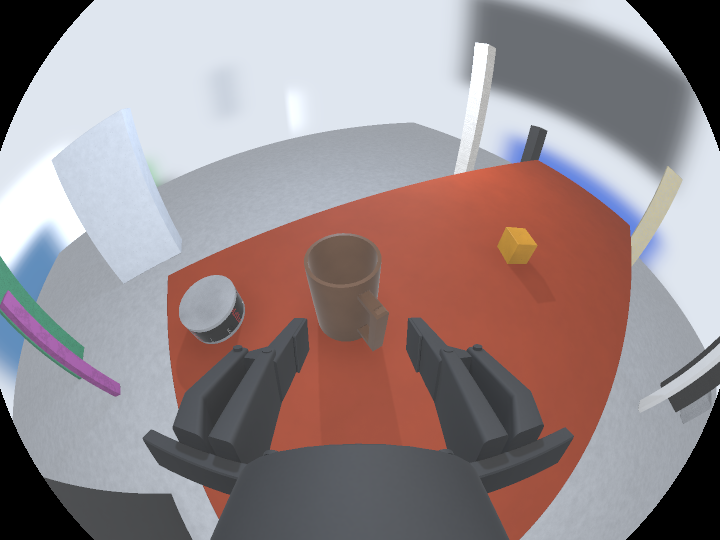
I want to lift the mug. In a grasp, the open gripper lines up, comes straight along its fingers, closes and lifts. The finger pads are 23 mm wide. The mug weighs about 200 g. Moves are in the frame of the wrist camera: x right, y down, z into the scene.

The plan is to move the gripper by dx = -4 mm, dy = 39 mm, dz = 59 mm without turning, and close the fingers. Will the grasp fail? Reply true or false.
true
